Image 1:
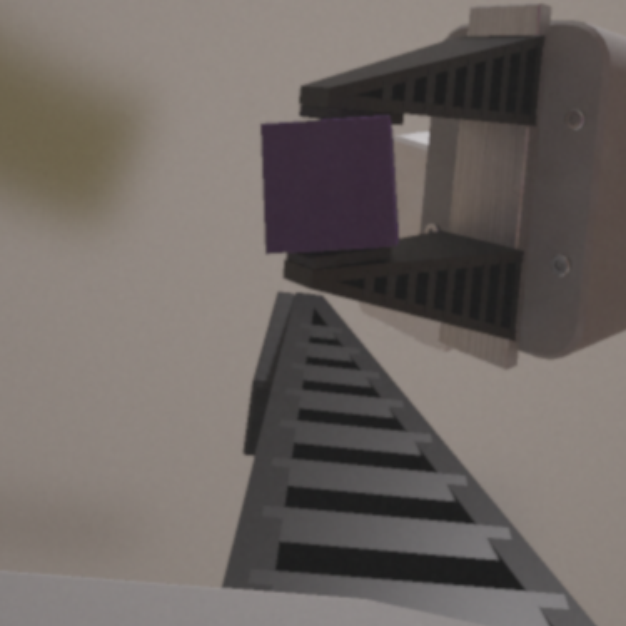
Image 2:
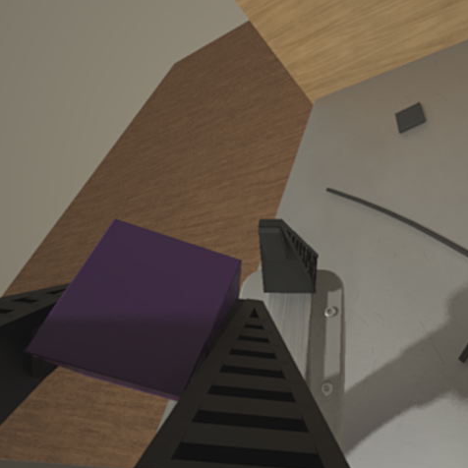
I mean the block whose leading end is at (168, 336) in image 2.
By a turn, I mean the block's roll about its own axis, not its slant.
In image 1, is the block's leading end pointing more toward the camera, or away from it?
toward
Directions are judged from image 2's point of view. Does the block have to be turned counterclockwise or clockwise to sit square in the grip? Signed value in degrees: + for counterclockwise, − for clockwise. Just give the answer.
+9
